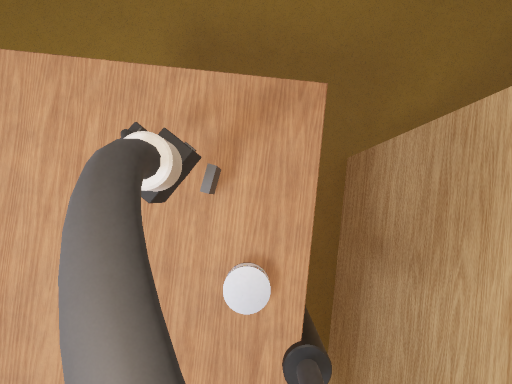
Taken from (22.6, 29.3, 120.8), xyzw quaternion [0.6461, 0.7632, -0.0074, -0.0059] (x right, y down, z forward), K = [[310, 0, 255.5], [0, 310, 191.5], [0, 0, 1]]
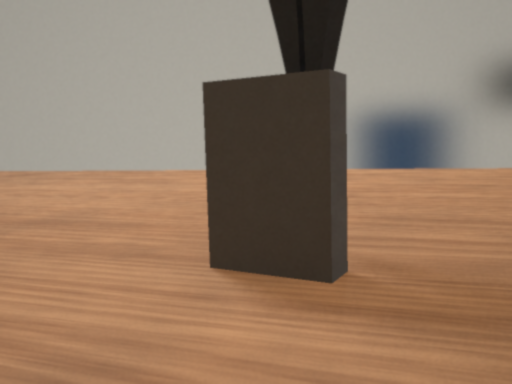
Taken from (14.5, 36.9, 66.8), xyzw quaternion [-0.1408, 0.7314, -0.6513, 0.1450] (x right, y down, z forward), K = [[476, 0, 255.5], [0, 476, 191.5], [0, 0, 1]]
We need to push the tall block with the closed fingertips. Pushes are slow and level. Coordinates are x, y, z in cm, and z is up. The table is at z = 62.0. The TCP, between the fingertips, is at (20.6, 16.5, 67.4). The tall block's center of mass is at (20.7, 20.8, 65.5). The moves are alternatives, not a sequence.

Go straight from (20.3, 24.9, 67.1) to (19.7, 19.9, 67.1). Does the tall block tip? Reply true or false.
true

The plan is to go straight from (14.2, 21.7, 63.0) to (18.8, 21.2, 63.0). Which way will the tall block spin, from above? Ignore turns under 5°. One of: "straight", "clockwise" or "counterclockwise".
straight

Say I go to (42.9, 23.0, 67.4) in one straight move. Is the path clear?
Yes
